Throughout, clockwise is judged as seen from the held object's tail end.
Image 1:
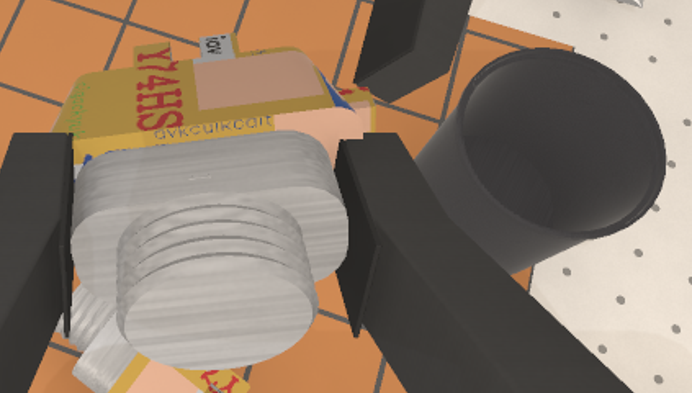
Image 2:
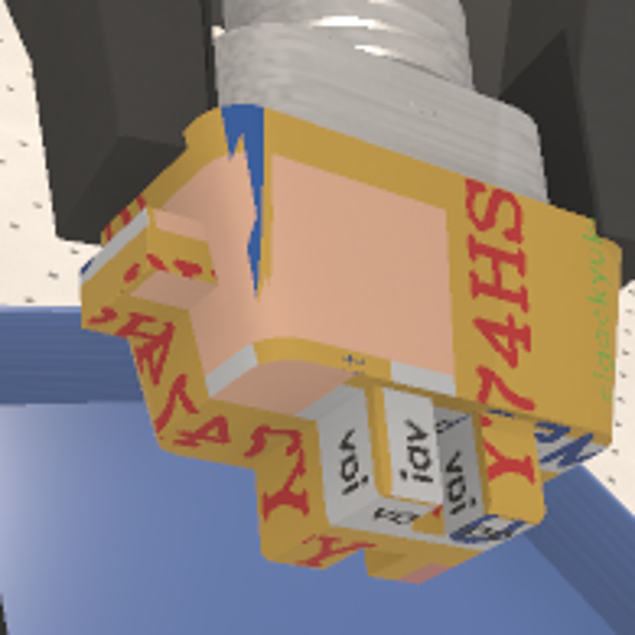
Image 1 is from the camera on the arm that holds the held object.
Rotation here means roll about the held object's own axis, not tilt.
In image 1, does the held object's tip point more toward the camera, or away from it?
away
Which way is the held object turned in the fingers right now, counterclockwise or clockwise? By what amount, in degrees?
counterclockwise, 9°
